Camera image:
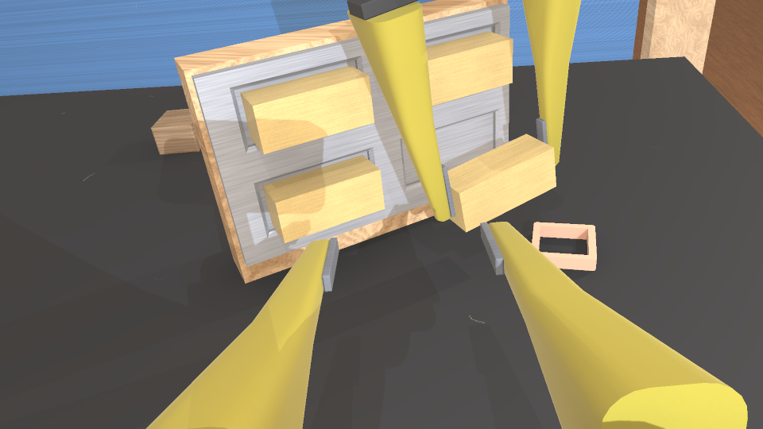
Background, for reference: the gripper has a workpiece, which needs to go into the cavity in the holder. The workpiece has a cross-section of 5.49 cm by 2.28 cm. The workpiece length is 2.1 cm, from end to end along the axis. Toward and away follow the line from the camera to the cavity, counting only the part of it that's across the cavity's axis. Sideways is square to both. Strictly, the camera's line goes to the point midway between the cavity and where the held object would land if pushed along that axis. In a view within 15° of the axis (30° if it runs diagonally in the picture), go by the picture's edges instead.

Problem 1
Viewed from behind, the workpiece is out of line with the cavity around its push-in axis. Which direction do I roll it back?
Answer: Clockwise

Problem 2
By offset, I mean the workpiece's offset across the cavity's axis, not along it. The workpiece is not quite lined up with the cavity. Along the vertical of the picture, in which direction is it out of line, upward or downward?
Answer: Downward

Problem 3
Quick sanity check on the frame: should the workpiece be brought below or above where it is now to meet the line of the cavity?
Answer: Above

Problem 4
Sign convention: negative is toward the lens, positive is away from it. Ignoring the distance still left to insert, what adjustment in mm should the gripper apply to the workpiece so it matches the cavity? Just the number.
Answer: 2

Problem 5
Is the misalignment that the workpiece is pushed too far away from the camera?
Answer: No

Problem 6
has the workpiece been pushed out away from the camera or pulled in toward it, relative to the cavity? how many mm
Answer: pulled in toward the camera, 2 mm
